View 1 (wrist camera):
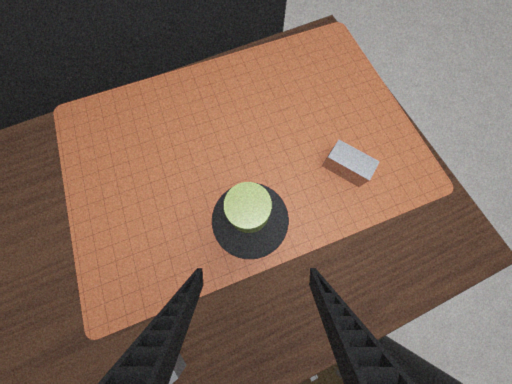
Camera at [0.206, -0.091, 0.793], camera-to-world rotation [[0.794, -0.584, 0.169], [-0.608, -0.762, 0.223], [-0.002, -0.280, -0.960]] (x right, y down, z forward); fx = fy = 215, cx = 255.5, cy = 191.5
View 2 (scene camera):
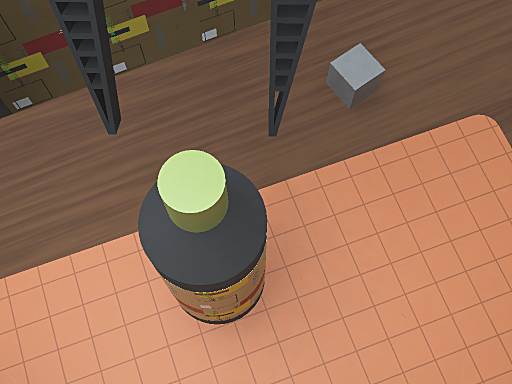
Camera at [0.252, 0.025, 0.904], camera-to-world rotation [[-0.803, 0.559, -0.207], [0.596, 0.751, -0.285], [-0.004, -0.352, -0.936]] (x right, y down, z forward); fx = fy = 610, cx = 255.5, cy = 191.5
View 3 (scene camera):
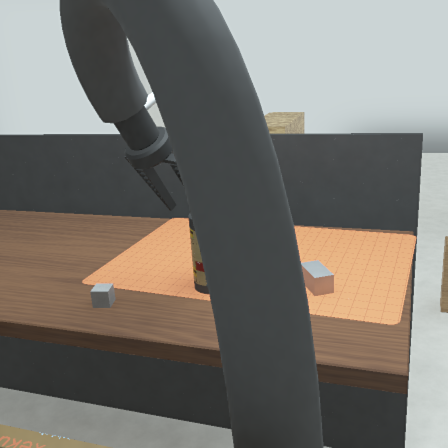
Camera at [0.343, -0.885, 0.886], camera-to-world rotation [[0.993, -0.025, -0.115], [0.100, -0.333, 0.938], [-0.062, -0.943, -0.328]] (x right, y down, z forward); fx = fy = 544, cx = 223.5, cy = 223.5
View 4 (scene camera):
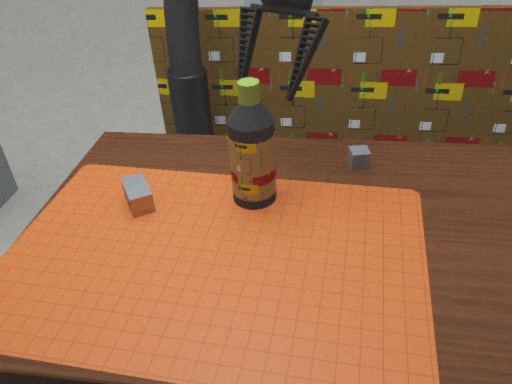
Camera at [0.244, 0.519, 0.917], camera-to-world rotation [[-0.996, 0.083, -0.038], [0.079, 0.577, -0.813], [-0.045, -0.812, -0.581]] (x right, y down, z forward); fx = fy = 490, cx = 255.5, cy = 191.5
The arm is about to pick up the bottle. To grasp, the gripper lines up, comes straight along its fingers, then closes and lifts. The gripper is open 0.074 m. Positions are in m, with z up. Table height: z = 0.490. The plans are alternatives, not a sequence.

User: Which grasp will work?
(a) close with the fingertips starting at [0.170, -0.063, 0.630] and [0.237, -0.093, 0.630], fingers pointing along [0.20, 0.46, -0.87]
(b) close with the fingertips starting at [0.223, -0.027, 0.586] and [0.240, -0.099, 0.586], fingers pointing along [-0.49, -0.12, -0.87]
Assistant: (b)
